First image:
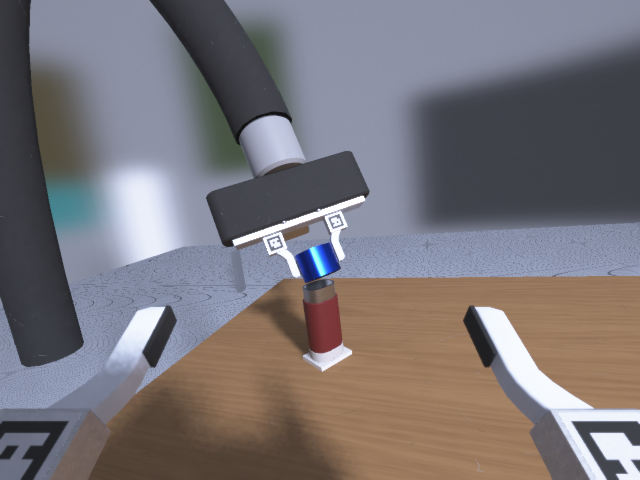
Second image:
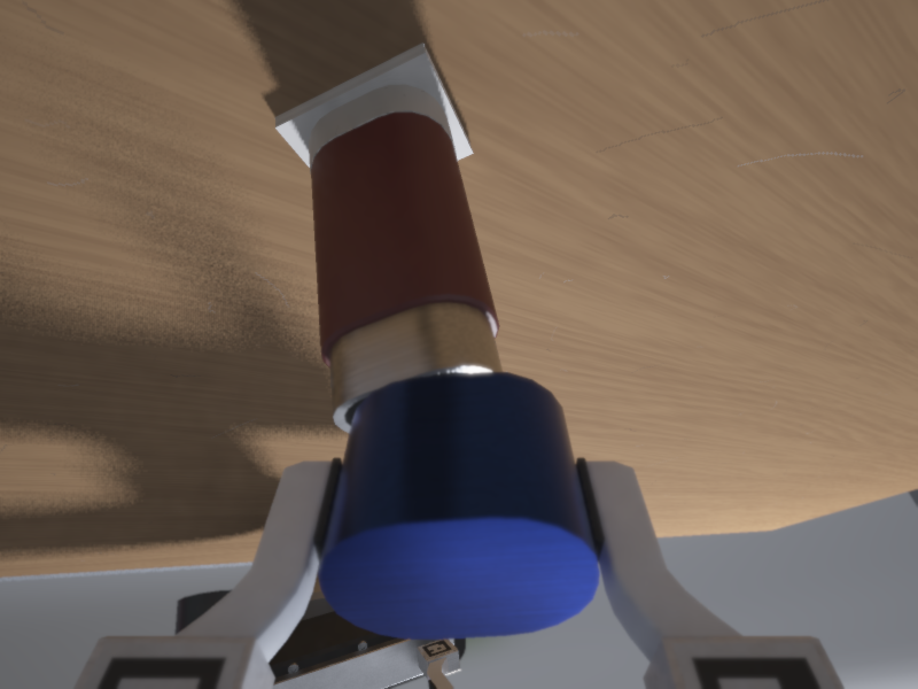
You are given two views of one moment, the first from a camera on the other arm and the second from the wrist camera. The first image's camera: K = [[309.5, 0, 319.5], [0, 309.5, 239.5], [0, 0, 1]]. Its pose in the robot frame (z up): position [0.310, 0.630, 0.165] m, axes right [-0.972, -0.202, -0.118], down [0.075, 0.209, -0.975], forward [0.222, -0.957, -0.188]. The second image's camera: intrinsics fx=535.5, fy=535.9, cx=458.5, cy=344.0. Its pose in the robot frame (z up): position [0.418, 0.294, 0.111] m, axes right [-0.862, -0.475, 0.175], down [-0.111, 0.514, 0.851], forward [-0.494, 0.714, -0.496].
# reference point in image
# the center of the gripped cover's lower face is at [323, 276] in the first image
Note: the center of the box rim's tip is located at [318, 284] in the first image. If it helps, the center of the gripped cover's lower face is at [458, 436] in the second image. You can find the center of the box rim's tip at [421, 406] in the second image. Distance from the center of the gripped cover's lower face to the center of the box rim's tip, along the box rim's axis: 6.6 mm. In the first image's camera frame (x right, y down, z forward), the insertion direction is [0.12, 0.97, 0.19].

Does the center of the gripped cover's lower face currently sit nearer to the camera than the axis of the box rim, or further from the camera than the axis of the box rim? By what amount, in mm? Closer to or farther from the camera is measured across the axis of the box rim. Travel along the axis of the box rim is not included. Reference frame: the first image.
further, 1.6 mm

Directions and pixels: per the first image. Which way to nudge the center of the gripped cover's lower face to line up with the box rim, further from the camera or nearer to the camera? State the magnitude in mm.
nearer, 1.6 mm

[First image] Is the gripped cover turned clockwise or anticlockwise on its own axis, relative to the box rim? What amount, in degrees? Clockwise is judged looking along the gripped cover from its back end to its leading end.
clockwise, 17 degrees

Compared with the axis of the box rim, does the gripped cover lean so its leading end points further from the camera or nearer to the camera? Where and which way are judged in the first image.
nearer

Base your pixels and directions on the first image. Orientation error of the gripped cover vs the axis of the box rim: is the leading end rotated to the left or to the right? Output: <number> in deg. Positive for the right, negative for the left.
15

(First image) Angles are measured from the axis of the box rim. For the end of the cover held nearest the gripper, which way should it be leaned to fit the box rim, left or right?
right

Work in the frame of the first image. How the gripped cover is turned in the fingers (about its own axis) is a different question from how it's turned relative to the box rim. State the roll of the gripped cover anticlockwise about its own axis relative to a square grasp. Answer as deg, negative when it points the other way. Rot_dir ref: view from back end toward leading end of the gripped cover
6

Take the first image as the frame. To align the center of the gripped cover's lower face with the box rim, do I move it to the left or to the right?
left
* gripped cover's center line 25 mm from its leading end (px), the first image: [313, 251]
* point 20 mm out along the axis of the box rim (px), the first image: [315, 263]
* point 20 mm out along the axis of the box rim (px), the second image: [439, 524]
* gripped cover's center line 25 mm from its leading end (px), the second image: [458, 577]
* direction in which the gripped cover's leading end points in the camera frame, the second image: [0.00, -0.60, 0.80]
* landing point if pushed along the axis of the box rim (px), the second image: [452, 401]
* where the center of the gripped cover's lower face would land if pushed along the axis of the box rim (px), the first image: [324, 283]
